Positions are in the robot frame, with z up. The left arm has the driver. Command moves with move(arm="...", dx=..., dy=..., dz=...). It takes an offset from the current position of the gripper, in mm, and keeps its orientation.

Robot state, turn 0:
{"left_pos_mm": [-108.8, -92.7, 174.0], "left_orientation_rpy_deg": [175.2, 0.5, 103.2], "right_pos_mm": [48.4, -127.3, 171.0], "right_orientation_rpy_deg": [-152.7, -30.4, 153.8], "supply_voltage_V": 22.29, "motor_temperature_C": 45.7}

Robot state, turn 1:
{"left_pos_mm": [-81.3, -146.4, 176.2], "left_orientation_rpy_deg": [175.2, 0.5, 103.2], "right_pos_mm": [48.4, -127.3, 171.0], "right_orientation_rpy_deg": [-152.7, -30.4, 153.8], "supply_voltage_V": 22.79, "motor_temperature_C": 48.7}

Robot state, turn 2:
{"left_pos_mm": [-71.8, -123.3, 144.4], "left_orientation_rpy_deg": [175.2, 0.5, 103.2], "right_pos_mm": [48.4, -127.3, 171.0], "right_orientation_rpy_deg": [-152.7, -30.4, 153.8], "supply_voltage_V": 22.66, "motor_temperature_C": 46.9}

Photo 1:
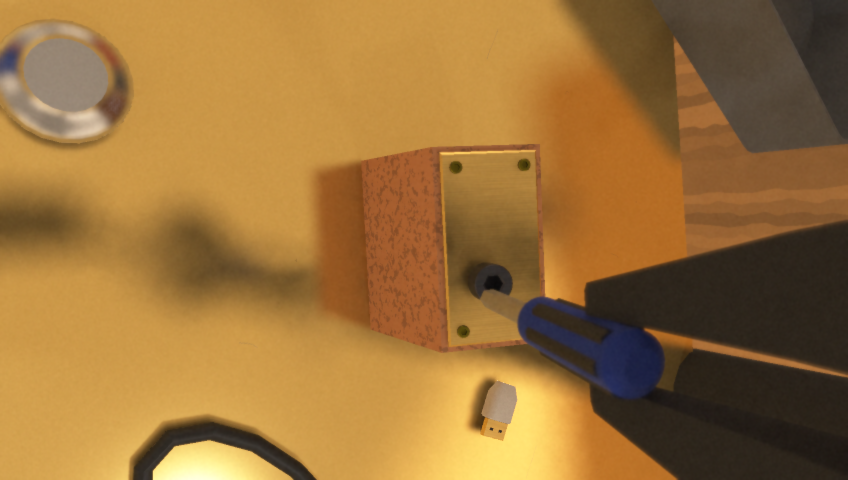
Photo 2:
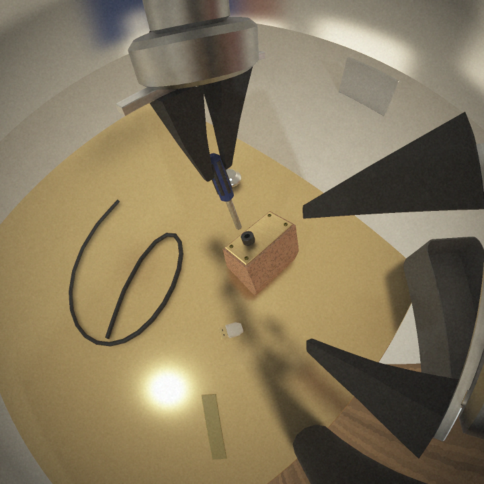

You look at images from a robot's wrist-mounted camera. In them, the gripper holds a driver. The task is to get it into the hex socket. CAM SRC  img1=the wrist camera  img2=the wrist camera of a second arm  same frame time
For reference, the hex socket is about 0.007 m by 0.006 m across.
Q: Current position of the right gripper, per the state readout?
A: [48.4, -127.3, 171.0]
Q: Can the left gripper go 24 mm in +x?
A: move(arm="left", dx=24.0, dy=0.0, dz=0.0)
